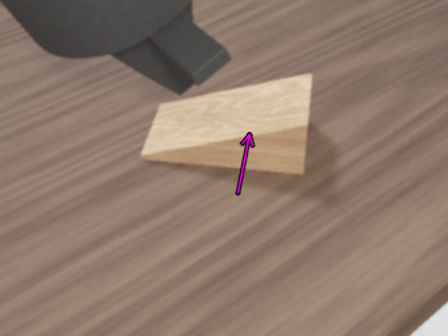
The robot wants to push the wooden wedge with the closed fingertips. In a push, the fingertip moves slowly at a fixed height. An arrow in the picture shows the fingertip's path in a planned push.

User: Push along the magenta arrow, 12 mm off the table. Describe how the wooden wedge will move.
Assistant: It slides along with almost no turn.
